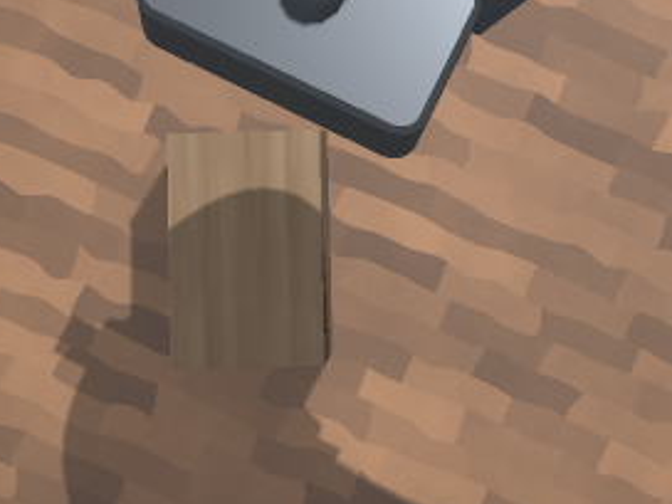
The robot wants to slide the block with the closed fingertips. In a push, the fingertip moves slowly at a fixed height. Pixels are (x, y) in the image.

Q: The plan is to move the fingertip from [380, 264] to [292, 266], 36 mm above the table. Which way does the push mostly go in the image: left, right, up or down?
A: left

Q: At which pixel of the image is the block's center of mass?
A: [252, 245]

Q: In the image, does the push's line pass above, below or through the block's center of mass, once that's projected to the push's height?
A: Below it

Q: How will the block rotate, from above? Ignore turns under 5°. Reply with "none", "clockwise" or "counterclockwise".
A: clockwise
